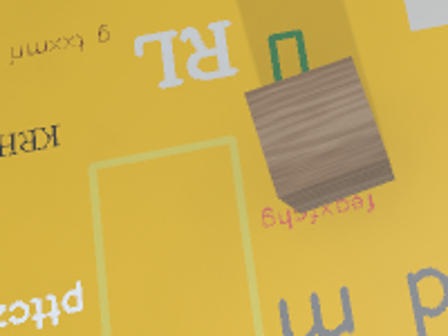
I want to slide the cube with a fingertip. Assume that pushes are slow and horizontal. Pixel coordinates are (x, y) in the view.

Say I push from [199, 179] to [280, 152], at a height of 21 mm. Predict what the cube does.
It slides along with almost no turn.
